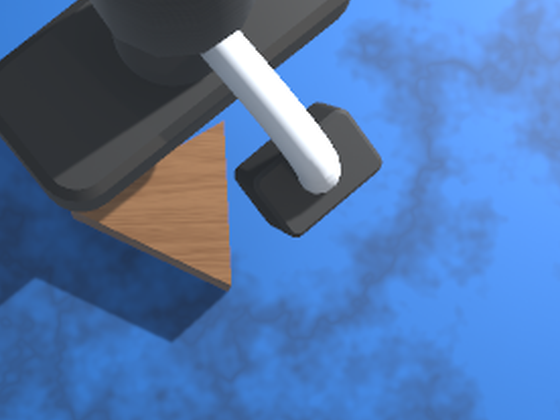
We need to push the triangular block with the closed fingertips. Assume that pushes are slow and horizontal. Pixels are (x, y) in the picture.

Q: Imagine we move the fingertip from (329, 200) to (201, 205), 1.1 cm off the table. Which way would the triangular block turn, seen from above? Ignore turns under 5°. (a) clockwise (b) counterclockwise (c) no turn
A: c
